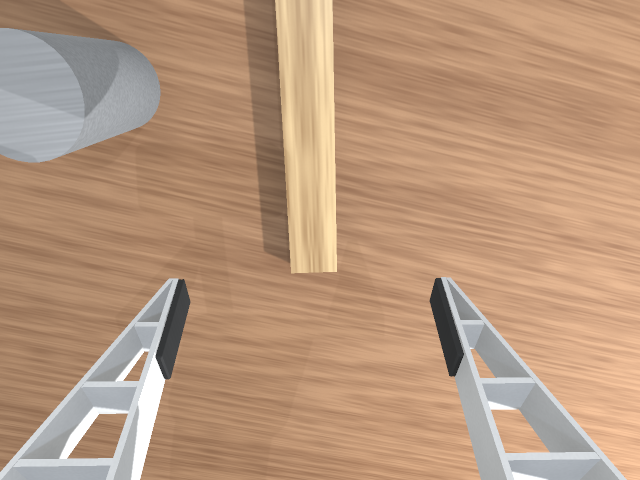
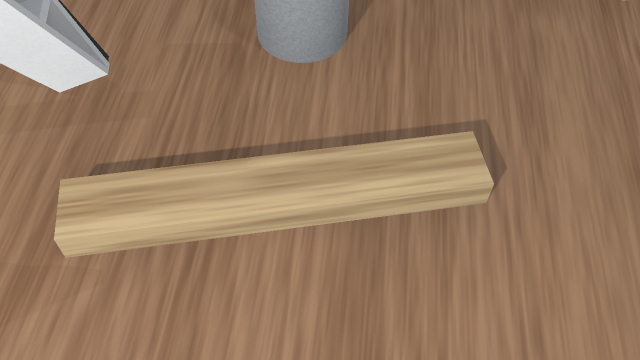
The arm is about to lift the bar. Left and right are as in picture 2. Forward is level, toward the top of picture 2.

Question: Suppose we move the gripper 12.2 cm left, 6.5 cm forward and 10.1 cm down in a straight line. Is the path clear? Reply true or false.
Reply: true
